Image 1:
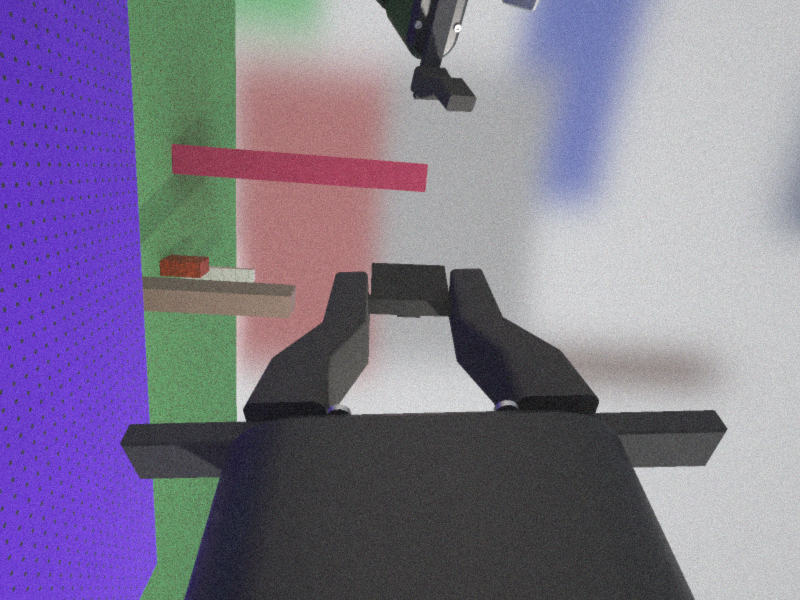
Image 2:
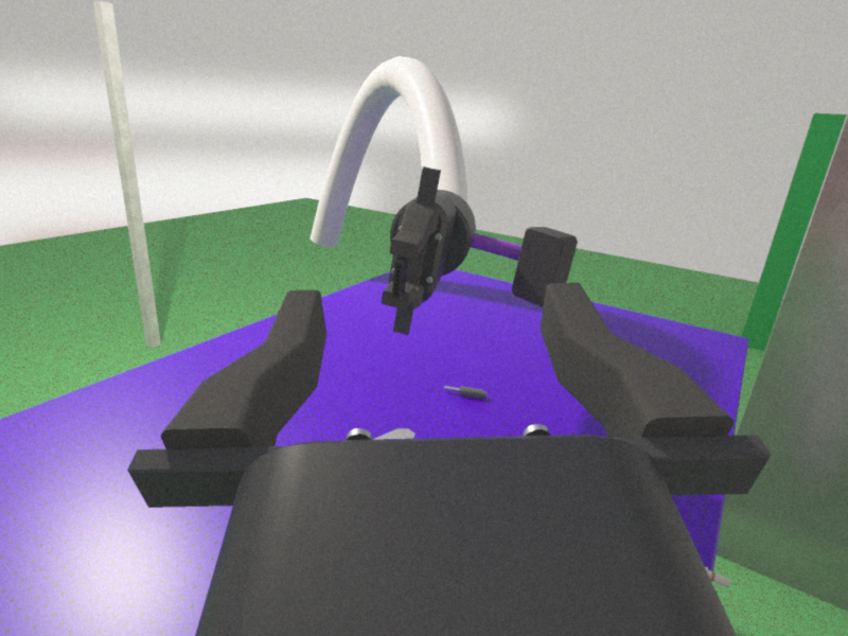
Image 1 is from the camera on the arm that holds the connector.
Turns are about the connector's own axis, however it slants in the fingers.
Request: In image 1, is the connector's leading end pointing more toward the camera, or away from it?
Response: away
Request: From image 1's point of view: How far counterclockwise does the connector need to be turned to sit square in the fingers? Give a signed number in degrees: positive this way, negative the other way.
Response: 4
